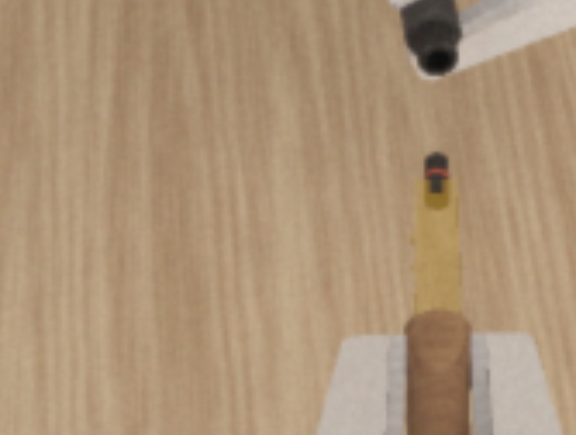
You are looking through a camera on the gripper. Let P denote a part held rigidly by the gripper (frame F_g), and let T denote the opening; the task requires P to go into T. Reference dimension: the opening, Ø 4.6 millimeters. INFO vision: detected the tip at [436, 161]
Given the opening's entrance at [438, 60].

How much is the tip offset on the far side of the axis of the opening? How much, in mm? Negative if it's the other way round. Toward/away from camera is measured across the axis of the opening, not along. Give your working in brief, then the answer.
Tip at [436, 161], opening at [438, 60]
Gap along the axis ≈ 20.6 mm
Pushed straight in, it lands at [422, 83]
Its miss has a component of 18.7 px to the far side
Scale that way ≈ 4.54 px/mm
Offset = 18.7 / 4.54 = 4.1 mm
Final answer: 4.1
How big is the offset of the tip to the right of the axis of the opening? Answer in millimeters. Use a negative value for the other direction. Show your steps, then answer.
Tip at [436, 161], opening at [438, 60]
Gap along the axis ≈ 20.6 mm
Pushed straight in, it lands at [422, 83]
Its miss has a component of 19.9 px left
Scale that way ≈ 5.76 px/mm
Offset = 19.9 / 5.76 = 3.5 mm
Final answer: -3.5
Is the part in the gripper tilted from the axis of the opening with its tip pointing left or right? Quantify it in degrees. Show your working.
Tip at [436, 161]
50 mm back along its center line: [438, 426]
If it were straight, that would be at [483, 423]
The difference has a component of 44.3 px left
At about 7.9 px/mm, that's 44.3 / 7.9 = 5.6 mm
Its rear end leans asin(5.6 / 50) = 6° that way, so its tip points right
Final answer: Right, 6°
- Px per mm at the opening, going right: 5.8
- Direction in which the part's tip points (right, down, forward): [-0.05, -0.63, 0.78]
